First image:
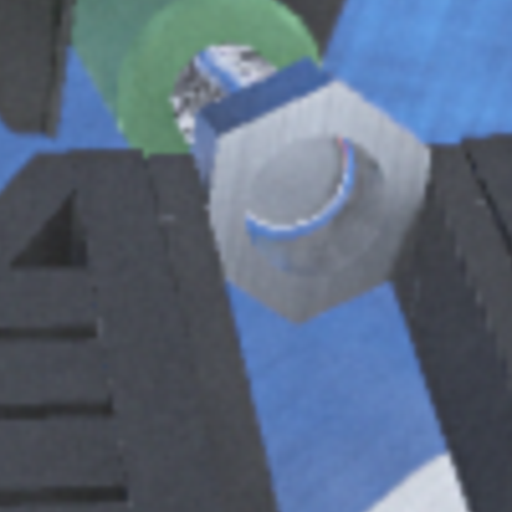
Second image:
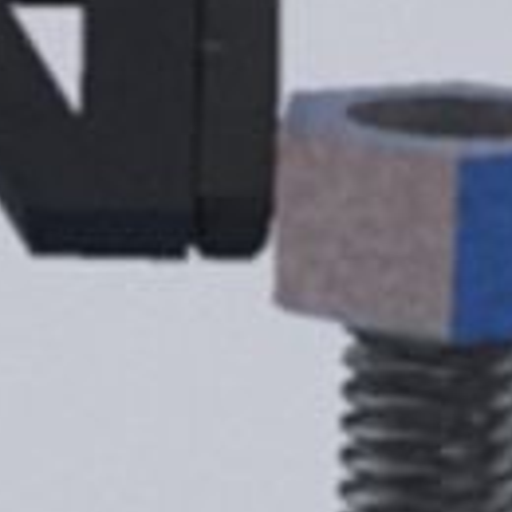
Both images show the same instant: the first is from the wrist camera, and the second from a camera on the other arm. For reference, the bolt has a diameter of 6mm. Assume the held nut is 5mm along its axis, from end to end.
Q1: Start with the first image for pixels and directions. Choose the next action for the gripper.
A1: It's lined up and straight, so slide it straight on.
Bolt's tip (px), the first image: [288, 170]
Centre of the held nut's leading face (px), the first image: [288, 172]
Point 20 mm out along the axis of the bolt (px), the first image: [428, 331]
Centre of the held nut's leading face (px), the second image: [450, 296]
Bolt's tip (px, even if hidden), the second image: [448, 302]
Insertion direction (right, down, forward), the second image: [-0.02, 0.96, 0.27]
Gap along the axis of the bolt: 0.2 mm
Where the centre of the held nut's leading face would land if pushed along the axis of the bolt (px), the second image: [450, 301]
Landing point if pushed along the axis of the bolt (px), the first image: [287, 171]
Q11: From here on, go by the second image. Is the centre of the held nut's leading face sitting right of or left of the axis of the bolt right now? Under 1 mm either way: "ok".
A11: ok
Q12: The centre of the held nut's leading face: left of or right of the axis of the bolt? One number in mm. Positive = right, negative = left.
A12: 0.1
